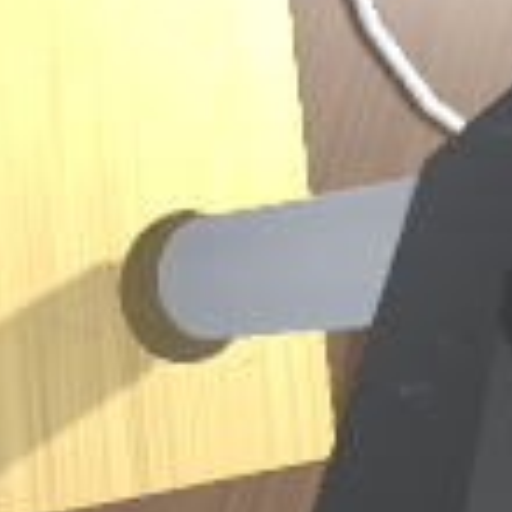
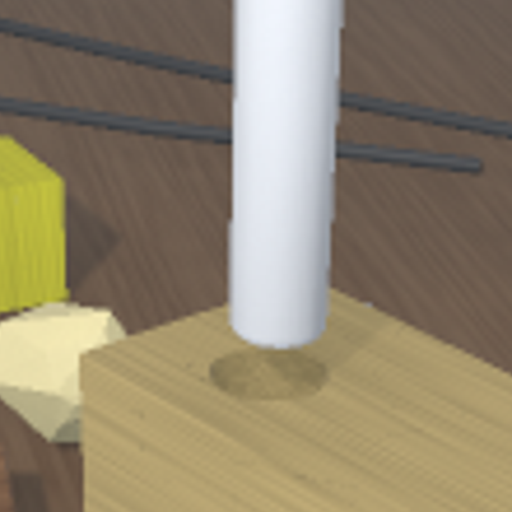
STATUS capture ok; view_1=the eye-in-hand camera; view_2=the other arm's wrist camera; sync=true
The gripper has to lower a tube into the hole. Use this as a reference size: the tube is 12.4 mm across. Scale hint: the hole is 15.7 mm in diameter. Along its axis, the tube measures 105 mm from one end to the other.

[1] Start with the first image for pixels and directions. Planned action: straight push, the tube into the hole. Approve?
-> Yes. It's lined up and straight, so guide it straight in.
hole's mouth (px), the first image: [187, 286]
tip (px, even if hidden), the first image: [207, 277]
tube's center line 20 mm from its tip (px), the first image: [301, 264]
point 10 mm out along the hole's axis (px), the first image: [232, 281]
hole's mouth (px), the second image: [268, 373]
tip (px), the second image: [278, 329]
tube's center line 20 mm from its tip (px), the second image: [283, 178]
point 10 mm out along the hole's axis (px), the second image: [270, 302]
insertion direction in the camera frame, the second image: [-0.06, 0.82, 0.57]
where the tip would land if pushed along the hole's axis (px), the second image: [277, 374]
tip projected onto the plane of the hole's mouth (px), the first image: [180, 280]
